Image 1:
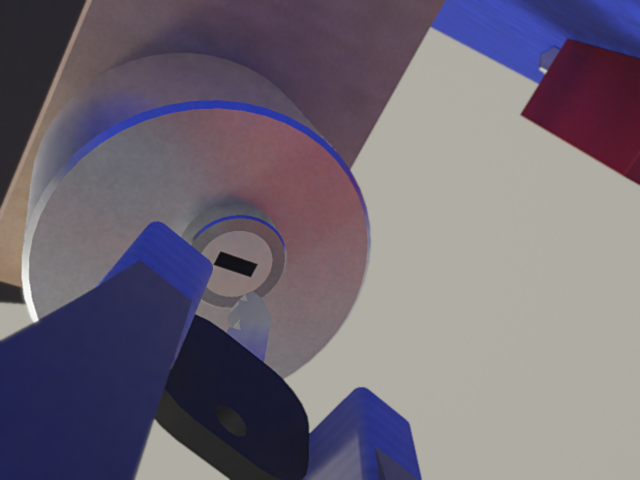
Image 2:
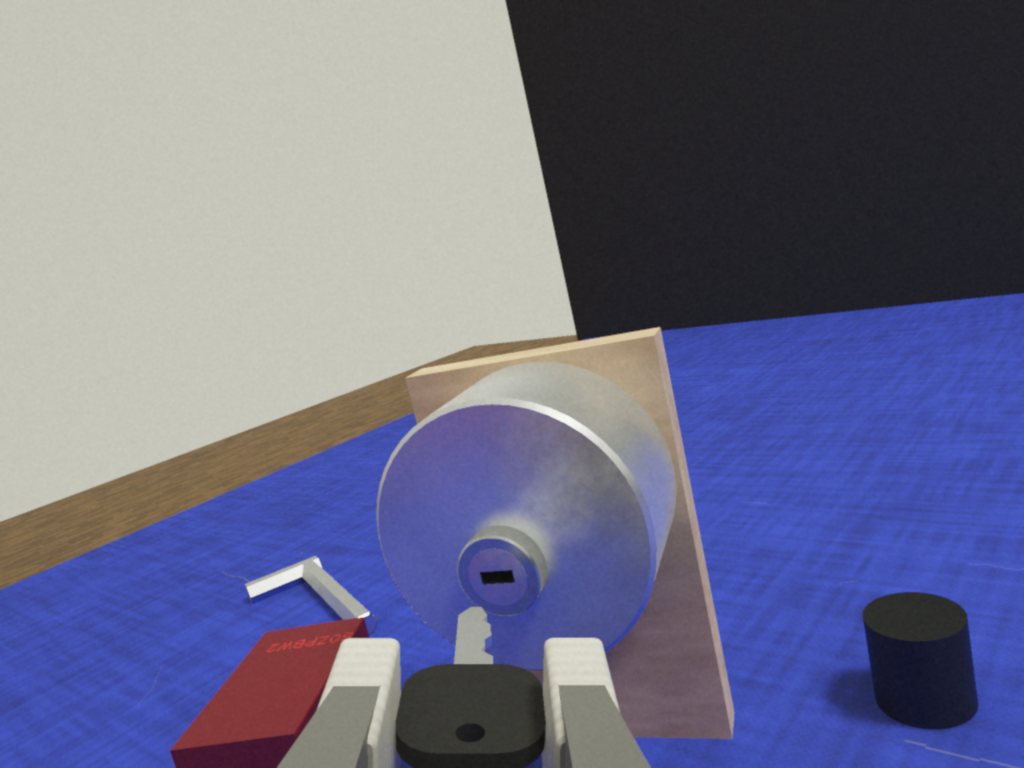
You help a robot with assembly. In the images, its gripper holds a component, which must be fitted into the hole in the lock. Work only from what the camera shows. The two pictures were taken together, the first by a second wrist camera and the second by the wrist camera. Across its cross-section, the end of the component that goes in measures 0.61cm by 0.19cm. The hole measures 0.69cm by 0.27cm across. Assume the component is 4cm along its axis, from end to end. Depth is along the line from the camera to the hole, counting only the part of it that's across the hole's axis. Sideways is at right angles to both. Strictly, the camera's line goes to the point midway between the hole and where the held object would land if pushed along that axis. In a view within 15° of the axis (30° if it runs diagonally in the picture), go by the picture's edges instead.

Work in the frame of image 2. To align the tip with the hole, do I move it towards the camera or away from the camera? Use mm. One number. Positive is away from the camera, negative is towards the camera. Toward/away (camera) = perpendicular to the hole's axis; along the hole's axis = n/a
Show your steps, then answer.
Image 2: tip at (476, 611), hole at (497, 577)
Image 1: tip at (253, 299), hole at (235, 264)
Let g be the gap along the axis, d the offset away from image 2's camera, and s the offset to the right in image 2
s ≈ 0.4 mm
In image 2 it looks 7.1 mm out along the axis: 0.57 g + 0.82 d = 7.1
In image 1 it looks 0.4 mm across the axis (right is positive): 1.0 d - 0.01 s = 0.4
Solving: g = 11.9 mm, d = 0.4 mm
Answer: -0.4
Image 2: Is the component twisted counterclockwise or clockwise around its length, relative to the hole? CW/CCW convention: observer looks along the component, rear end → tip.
Clockwise
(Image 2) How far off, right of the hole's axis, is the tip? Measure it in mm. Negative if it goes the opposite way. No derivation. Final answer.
0.4
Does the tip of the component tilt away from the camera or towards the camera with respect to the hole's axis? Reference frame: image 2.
Away
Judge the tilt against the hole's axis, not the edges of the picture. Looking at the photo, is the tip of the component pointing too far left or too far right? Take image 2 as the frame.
It's pointing too far left.
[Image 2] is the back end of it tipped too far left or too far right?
right
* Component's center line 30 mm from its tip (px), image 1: (228, 401)
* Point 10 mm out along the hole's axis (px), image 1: (248, 296)
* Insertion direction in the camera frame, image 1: [-0.29, -0.45, 0.85]
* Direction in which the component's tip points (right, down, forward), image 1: [0.00, -0.29, 0.96]
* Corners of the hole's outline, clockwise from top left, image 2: (479, 572), (512, 569), (515, 582), (482, 584)
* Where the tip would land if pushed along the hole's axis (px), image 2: (497, 580)
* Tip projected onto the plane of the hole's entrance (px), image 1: (237, 261)
